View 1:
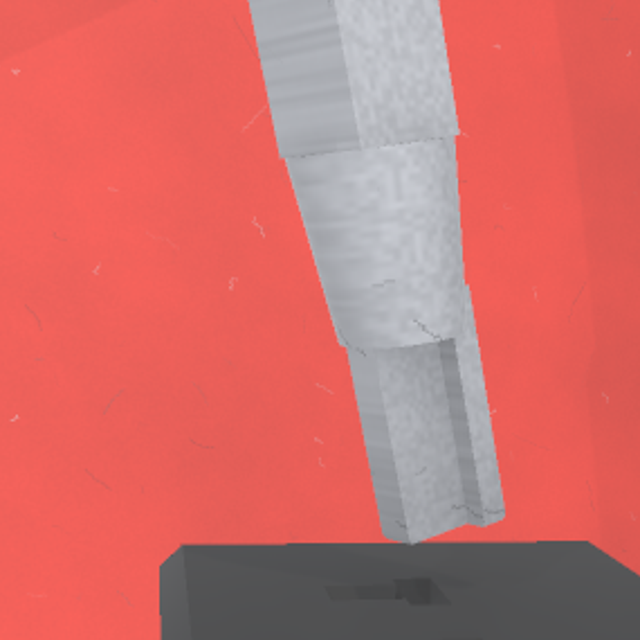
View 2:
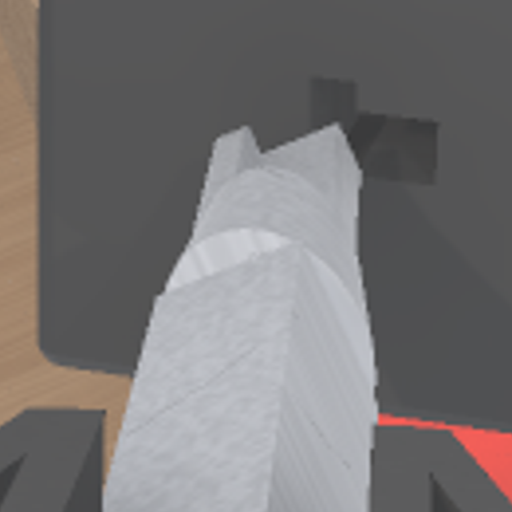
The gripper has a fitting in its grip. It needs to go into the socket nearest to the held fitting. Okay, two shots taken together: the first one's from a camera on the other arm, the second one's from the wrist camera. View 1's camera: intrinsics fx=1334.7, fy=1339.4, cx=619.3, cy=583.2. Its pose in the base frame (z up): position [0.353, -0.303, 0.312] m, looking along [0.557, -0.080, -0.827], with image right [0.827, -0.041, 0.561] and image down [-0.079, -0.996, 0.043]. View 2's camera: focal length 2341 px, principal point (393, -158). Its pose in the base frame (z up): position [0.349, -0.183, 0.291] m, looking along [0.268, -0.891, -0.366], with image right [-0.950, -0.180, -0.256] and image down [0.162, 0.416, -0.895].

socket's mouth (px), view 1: (385, 592)
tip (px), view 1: (437, 527)
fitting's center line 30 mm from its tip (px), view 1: (362, 111)
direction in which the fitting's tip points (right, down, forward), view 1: [0.12, 0.93, 0.34]
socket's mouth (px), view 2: (372, 145)
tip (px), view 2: (295, 167)
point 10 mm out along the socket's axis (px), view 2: (334, 207)
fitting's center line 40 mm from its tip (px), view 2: (251, 463)
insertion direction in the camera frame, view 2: [0.22, -0.25, 0.94]
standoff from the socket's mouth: 5.0 mm
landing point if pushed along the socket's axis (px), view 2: (315, 137)
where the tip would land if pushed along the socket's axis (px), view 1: (435, 591)

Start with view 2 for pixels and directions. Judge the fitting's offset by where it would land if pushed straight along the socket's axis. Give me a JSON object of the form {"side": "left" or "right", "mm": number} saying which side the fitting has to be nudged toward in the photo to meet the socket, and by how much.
{"side": "right", "mm": 3.8}

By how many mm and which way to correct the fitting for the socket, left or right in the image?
3.8 mm right

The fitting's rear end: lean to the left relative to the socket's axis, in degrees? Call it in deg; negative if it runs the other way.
-12

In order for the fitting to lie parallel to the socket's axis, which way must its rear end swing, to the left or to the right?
left

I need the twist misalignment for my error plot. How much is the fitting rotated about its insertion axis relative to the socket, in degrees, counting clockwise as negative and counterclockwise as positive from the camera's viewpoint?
26°

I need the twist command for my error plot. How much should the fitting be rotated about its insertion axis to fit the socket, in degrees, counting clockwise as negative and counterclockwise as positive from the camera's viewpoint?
-26°

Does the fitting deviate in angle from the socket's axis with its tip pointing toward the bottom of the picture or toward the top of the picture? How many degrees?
down, 3 degrees

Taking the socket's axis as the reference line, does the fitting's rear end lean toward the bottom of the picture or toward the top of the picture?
up

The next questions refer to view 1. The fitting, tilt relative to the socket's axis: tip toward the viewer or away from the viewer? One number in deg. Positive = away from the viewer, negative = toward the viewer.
6

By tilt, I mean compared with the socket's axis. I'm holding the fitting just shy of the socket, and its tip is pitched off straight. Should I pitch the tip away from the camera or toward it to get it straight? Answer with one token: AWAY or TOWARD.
TOWARD
